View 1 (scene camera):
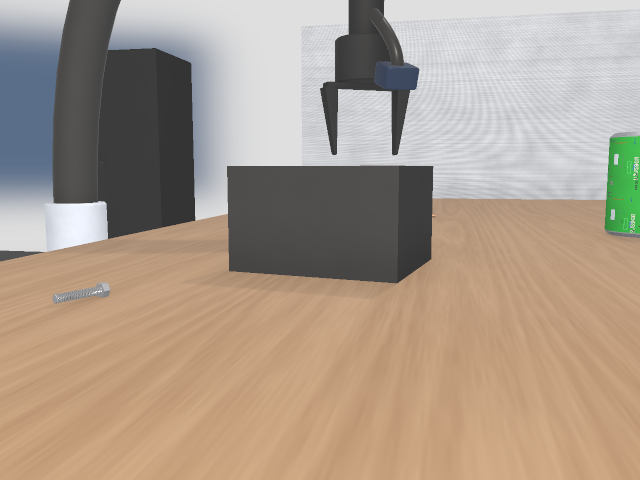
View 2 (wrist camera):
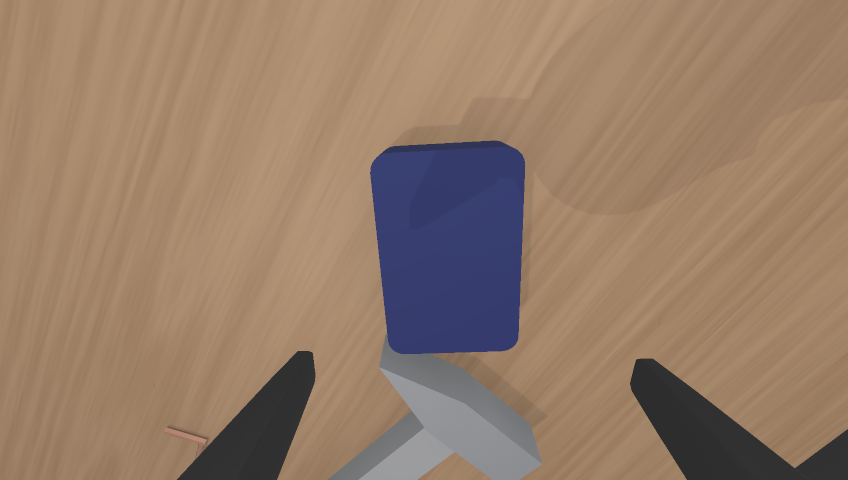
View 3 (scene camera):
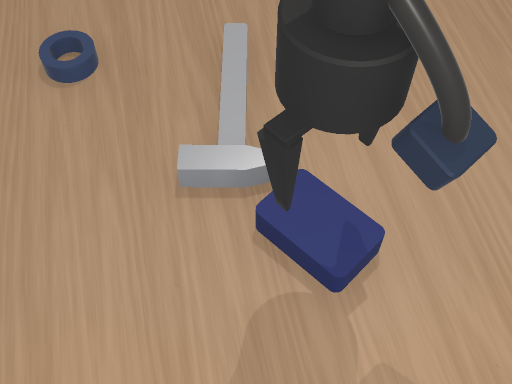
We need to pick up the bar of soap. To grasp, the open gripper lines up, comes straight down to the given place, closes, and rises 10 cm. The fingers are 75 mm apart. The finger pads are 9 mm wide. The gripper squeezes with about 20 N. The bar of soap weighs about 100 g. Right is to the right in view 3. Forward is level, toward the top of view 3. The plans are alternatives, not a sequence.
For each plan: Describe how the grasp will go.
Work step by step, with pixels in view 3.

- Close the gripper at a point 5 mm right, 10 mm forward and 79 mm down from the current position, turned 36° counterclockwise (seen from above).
Open fingertips: (314, 263) and (327, 183)
Their height above the table: 9 mm
Way in: a finger hits the bar of soap at (312, 252).
Answer: A finger hits the bar of soap on the way in.

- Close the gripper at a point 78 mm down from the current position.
Open fingertips: (280, 261) and (348, 204)
Their height above the table: 10 mm
Way in: clear.
The fingers overlap it by 15 mm from their tips.
Width at the pads: 56 mm
Once gripped, the pads press on it head-on.
Weight: about 100 g
Center of mass: (318, 228), 0 mm horizontally from the middle of where it's gripped
The pads can hold that.
Answer: It's held firmly, and lifts cleanly.

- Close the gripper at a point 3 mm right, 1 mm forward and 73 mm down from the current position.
Open fingertips: (284, 256) and (352, 199)
Their height above the table: 16 mm
Way in: clear.
The fingers overlap it by 10 mm from their tips.
Width at the pads: 56 mm
Once gripped, the pads press on it head-on.
Weight: about 100 g
Center of mass: (318, 228), 1 mm horizontally from the middle of where it's gripped
The pads can hold that.
Answer: It's held firmly, and lifts cleanly.
